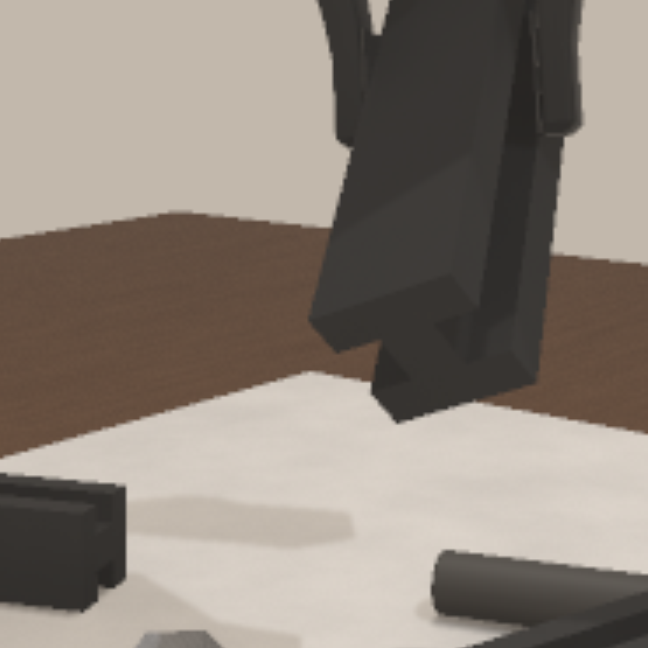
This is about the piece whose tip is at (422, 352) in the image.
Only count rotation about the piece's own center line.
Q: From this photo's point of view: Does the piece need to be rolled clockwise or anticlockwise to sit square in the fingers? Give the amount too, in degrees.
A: 18.9 degrees clockwise
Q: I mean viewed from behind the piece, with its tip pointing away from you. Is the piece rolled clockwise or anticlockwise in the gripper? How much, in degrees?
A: 18.9 degrees clockwise
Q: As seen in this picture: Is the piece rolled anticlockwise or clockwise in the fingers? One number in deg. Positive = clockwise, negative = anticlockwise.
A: -18.9
